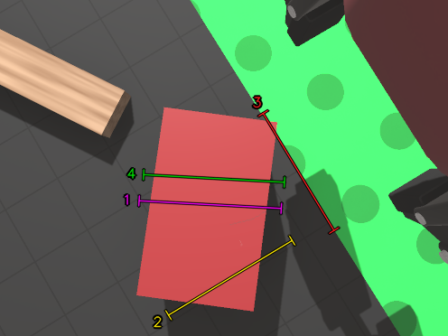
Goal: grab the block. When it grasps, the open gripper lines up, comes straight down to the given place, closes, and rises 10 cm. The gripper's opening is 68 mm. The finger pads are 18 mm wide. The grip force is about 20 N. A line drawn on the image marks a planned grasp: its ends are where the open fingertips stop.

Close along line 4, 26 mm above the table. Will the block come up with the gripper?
Yes.
